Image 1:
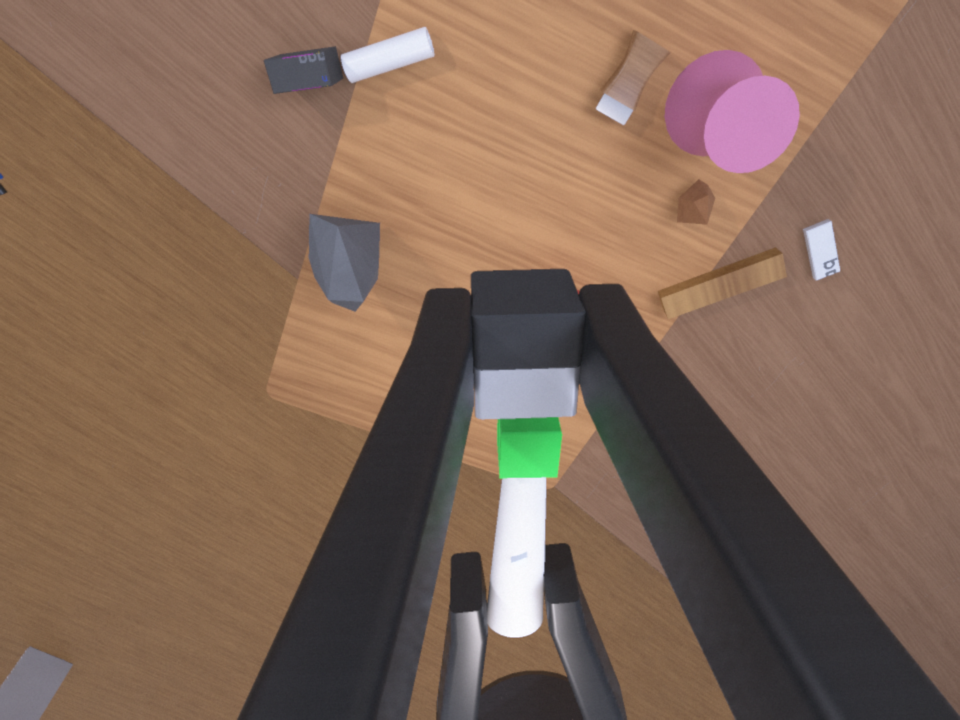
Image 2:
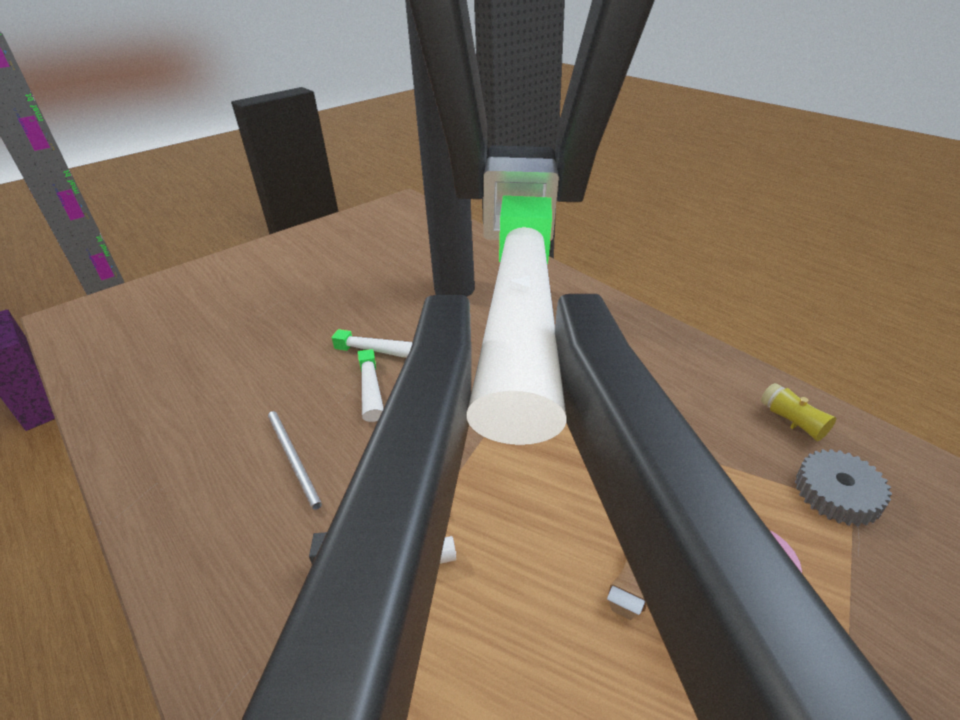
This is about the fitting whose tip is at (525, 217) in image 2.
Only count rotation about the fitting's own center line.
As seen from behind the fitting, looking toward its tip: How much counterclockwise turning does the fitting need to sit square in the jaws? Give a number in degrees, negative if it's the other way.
0

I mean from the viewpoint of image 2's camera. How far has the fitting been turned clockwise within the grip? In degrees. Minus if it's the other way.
0
